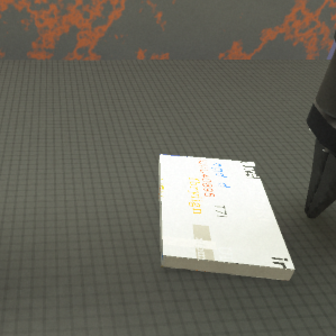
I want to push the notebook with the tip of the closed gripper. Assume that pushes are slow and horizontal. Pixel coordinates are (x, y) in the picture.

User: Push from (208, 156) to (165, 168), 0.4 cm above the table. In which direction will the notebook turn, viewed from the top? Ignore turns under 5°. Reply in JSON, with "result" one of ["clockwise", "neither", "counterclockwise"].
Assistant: {"result": "counterclockwise"}
